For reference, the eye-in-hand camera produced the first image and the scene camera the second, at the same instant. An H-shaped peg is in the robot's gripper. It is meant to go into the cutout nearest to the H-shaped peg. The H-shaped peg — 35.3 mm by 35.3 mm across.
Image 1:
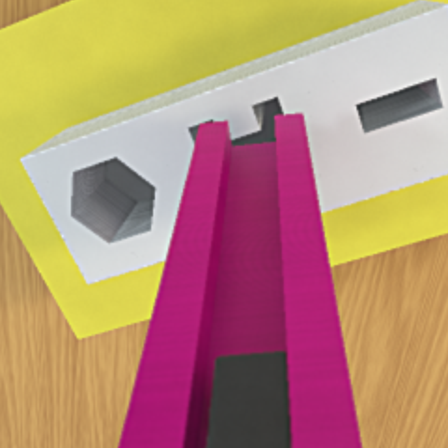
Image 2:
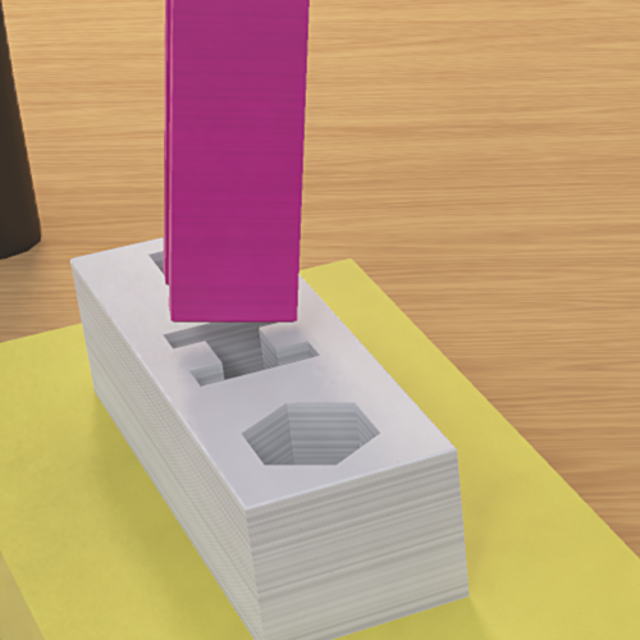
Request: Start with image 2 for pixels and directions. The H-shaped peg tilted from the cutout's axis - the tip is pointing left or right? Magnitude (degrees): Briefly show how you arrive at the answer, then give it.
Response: Tip at (229, 299)
50 mm back along its center line: (232, 134)
If it were straight, that would be at (206, 138)
The difference has a component of 27.0 px right
At about 3.66 px/mm, that's 27.0 / 3.66 = 7.4 mm
Its back end leans asin(7.4 / 50) = 9° that way, so its tip points left
=> left, 9 deg
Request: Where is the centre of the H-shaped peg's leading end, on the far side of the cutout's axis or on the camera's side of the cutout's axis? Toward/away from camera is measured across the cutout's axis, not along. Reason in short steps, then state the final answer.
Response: Image 2: tip at (229, 299), cutout at (240, 344)
Image 1: tip at (257, 162), cutout at (248, 156)
Let g be the gap along the axis, d the offset away from image 2's camera, and s the offset to the right in image 2
s ≈ -1.4 mm
In image 2 it looks 13.5 mm out along the axis: 0.89 g + 0.46 d = 13.5
In image 1 it looks 3.5 mm across the axis (right is positive): 0.95 d + 0.32 s = 3.5
Solving: g = 13.0 mm, d = 4.2 mm
=> far side
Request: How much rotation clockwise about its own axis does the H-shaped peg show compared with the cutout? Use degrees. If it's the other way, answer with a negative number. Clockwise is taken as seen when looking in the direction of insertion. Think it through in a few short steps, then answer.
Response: Across its tip, its midline runs from (171, 299) to (286, 299)
Matched to the cutout, that would run from (173, 304) to (283, 293)
So it's rolled about 14° clockwise
=> 14
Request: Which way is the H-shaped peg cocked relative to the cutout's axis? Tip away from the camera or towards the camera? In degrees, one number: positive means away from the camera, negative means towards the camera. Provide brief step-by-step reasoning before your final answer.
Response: If it were straight, the H-shaped peg would be seen about 64° from end-on
It's seen about 66° from end-on
Its back end leans 66 - 64 = 2° away from the camera, so its tip points towards the camera
=> -2
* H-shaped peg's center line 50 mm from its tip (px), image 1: (256, 242)
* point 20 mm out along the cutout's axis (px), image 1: (244, 173)
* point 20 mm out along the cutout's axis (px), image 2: (231, 283)
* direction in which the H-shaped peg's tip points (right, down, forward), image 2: [-0.11, 0.88, 0.47]
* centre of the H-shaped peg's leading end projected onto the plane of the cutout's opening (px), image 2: (234, 339)
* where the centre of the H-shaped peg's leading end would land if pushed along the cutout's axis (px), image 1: (259, 152)
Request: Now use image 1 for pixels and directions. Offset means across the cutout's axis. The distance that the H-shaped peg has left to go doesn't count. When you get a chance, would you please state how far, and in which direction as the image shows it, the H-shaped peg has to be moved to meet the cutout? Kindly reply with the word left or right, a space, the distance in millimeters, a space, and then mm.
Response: left 3.6 mm
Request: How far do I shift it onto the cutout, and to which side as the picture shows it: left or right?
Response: 3.6 mm to the left
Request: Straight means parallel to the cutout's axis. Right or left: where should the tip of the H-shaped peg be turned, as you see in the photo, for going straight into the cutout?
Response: right
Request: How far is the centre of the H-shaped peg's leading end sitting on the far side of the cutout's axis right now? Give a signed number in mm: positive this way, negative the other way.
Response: -2.5
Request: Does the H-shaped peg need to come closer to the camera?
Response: No.
